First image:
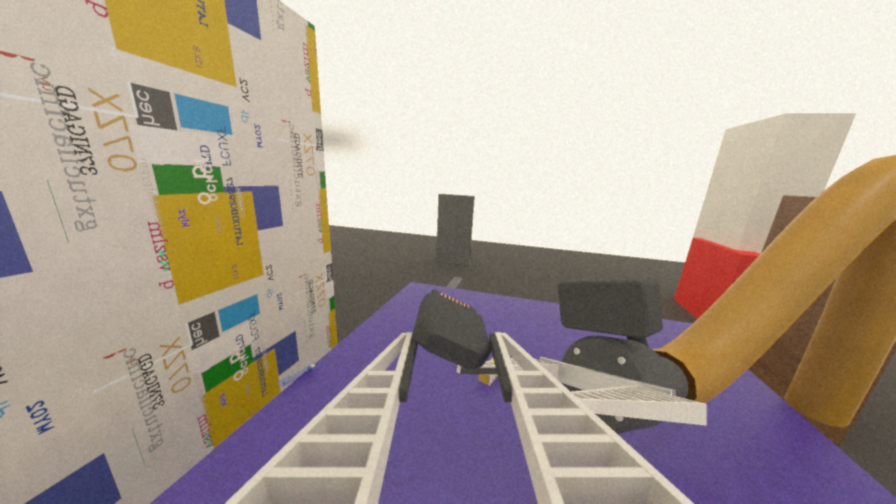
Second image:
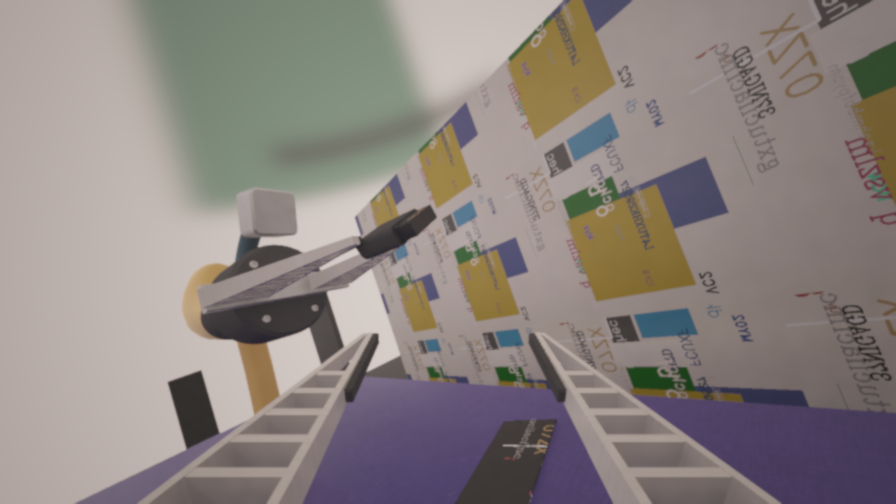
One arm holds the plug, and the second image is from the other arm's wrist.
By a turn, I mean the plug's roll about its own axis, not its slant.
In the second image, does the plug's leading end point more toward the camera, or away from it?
toward
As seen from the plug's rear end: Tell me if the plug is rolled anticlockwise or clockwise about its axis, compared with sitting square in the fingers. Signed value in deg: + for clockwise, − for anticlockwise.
27
